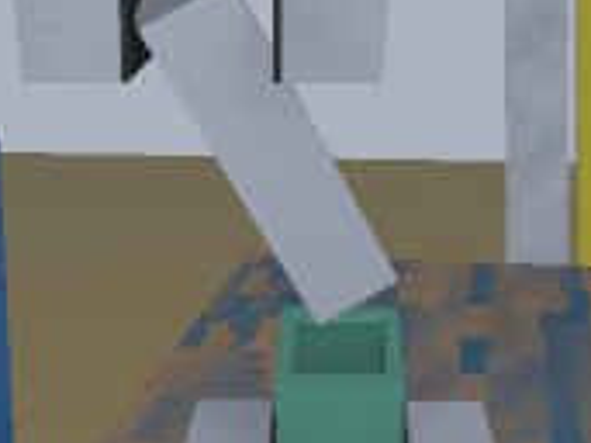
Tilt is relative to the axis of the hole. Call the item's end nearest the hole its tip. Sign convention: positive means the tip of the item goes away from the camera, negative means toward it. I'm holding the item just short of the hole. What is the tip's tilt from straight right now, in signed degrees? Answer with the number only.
8
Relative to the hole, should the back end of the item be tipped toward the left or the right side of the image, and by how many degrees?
Toward the right side, 25 degrees
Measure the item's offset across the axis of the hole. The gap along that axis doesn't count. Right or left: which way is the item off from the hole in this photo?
It's off to the right.
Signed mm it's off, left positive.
-0.8 mm
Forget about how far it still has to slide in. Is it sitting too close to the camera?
Yes
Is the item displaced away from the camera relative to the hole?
No
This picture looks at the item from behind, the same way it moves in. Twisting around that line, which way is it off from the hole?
Counterclockwise.
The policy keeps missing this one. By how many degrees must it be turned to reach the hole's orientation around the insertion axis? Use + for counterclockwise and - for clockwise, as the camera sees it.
-14°
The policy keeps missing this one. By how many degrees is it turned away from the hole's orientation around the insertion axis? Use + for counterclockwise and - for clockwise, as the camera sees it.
14°
